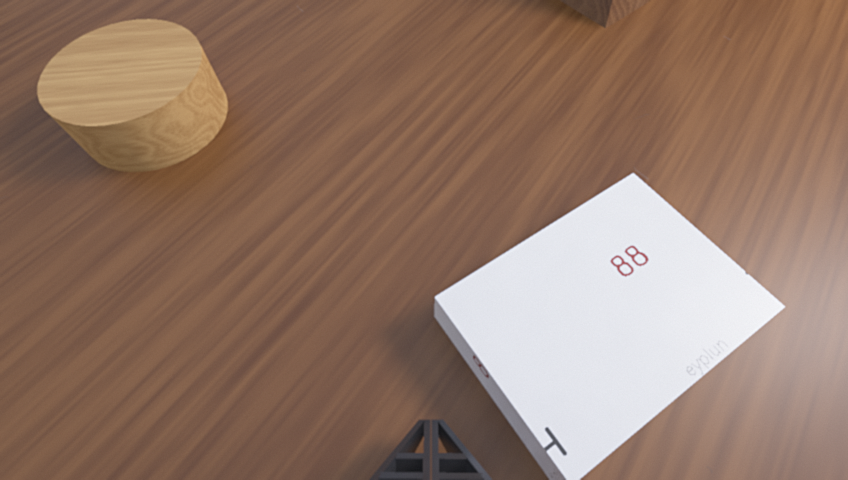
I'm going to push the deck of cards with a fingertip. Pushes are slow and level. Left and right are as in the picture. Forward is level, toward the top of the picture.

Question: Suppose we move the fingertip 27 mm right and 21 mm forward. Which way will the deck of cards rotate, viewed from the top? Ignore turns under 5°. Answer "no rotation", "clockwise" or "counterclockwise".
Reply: no rotation

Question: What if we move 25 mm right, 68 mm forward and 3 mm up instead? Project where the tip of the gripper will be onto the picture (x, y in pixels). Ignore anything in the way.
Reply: [500, 212]
